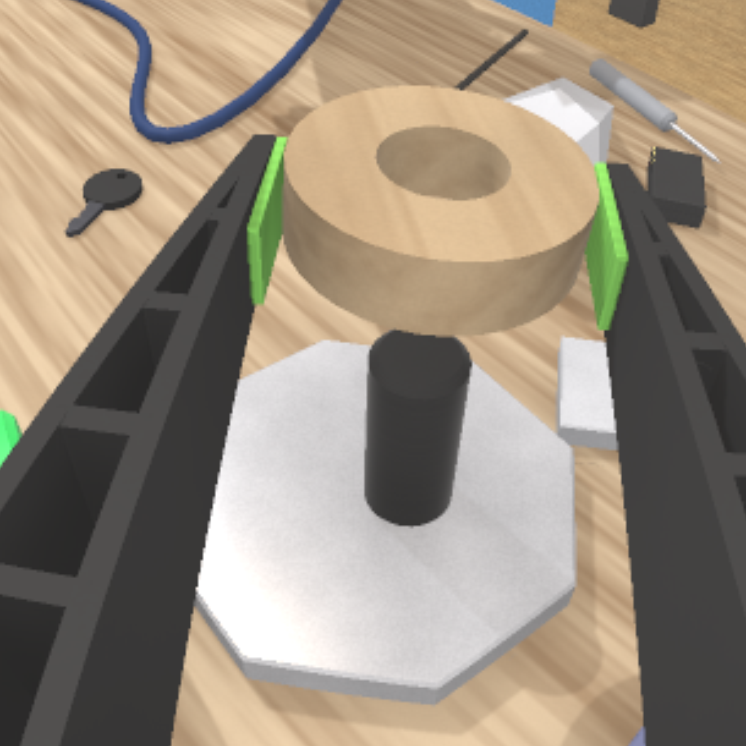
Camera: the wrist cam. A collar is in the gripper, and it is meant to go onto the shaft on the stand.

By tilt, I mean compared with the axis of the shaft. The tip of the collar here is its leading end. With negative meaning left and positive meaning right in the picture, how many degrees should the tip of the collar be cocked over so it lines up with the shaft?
2°
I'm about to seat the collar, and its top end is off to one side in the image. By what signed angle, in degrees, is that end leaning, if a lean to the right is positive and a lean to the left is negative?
2°
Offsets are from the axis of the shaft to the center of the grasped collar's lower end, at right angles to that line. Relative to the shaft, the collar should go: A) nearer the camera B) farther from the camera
B
